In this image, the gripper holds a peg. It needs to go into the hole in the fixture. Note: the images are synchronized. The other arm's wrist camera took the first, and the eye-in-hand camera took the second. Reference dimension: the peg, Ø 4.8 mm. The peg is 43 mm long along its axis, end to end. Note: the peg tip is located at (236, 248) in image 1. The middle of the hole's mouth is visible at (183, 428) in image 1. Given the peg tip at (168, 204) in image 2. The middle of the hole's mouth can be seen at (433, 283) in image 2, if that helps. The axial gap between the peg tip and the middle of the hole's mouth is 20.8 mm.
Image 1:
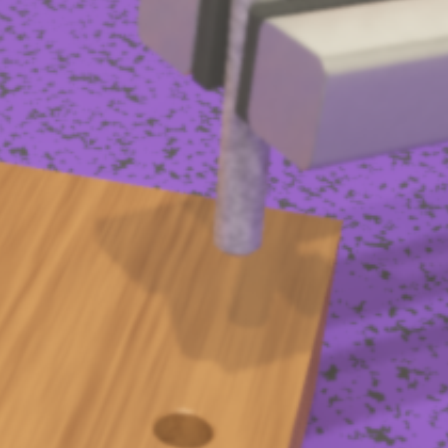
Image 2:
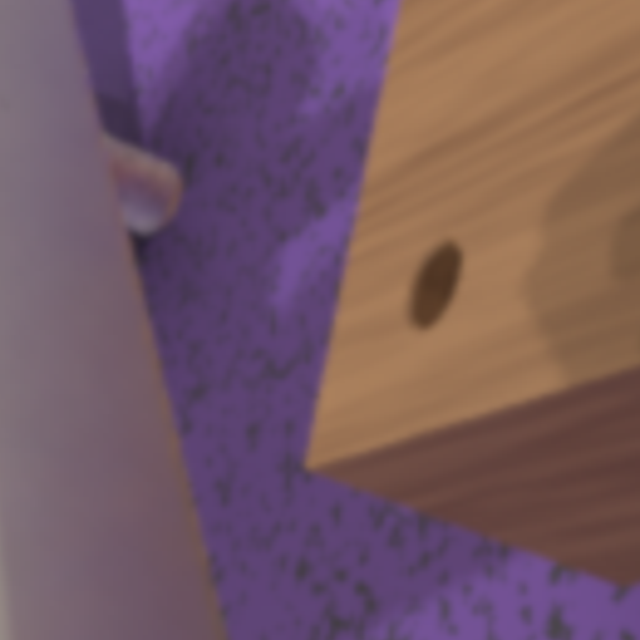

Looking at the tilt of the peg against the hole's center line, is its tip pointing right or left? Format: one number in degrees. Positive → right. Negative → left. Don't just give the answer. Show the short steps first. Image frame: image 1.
Tip at (236, 248)
10 mm back along its center line: (244, 154)
If it were straight, that would be at (247, 156)
The difference has a component of 3.2 px left
At about 10.67 px/mm, that's 3.2 / 10.67 = 0.3 mm
Its rear end leans asin(0.3 / 10) = 2° that way, so its tip points right
So: 2
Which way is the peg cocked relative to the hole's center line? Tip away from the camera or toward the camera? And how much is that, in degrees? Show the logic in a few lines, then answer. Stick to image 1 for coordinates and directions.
If it were straight, the peg would be seen about 59° from end-on
It's seen about 61° from end-on
Its rear end leans 61 - 59 = 2° away from the camera, so its tip points toward the camera
So: Toward, 2°
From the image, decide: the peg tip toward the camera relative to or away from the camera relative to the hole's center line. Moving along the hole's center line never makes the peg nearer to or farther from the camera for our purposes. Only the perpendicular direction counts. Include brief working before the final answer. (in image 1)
Image 1: tip at (236, 248), hole at (183, 428)
Image 2: tip at (168, 204), hole at (433, 283)
Let g be the gap along the axis, d the offset away from image 1's camera, and s the offset to the right in image 1
s ≈ 3.2 mm
In image 1 it looks 18.0 mm out along the axis: 0.8 g + 0.61 d - 0.01 s = 18.0
In image 2 it looks 17.2 mm out along the axis: 0.9 g - 0.37 d - 0.22 s = 17.2
Solving: g = 20.8 mm, d = 2.3 mm
So: Away
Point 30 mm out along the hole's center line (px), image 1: (211, 173)
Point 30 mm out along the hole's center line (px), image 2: (34, 125)
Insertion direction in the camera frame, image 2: [0.91, 0.36, 0.19]
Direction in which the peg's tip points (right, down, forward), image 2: [0.89, 0.40, 0.20]
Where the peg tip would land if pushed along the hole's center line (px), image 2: (448, 314)
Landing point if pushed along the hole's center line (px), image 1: (215, 418)
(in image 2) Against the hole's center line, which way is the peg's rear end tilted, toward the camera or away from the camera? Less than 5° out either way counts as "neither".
neither
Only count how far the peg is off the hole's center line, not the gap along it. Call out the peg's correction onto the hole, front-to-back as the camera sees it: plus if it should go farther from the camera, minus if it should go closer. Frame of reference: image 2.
+3.7 mm
